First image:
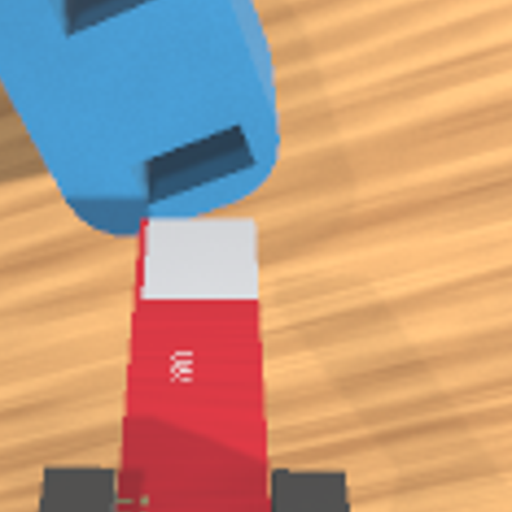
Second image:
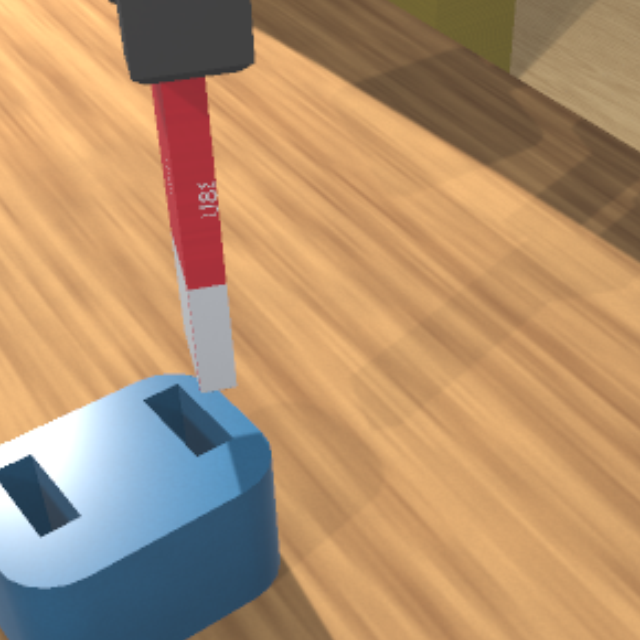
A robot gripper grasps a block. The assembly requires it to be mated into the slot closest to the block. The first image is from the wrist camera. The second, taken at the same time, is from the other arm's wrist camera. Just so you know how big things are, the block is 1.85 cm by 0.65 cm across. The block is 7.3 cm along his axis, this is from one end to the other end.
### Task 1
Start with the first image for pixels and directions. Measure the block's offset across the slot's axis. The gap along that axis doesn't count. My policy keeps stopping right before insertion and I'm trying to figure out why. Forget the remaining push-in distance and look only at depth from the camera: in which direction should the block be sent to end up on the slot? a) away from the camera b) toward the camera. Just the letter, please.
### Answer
b
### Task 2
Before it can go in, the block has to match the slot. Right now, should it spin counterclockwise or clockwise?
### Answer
counterclockwise
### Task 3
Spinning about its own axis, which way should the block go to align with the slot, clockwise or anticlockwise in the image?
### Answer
It should go anticlockwise.
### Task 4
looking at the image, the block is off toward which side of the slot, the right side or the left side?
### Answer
the right side
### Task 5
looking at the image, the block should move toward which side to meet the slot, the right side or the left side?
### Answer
the left side
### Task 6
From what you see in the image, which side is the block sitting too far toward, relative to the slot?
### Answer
The right
